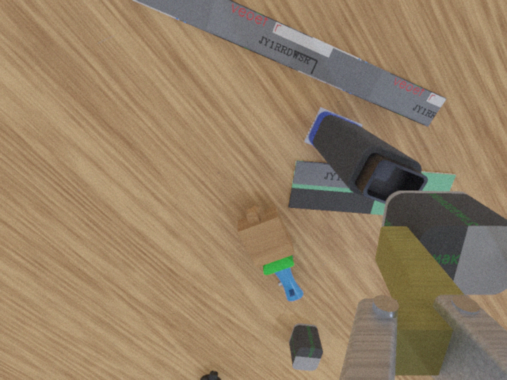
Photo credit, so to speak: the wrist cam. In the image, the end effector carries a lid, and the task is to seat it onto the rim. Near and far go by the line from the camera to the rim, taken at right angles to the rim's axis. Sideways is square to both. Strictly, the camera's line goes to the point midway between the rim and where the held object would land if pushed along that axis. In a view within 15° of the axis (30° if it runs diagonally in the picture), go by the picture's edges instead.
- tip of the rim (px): (395, 186)
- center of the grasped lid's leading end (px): (423, 220)
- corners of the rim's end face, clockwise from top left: (381, 158), (430, 177), (408, 212), (360, 194)
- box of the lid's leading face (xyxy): [377, 190, 473, 248]
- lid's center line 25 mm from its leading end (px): (466, 261)
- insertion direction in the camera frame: [-0.06, -0.39, 0.92]
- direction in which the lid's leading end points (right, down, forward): [0.00, -0.37, 0.93]
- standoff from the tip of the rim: 26 mm
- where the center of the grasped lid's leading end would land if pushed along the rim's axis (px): (390, 190)
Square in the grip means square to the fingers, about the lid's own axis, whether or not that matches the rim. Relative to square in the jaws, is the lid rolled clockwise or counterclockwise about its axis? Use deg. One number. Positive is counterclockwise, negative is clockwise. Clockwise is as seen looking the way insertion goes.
0
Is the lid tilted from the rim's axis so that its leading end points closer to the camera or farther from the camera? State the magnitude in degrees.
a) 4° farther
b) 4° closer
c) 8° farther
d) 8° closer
a
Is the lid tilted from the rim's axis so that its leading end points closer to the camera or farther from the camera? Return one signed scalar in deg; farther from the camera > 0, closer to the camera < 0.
4
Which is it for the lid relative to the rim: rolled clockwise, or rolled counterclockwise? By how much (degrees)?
counterclockwise, 21°
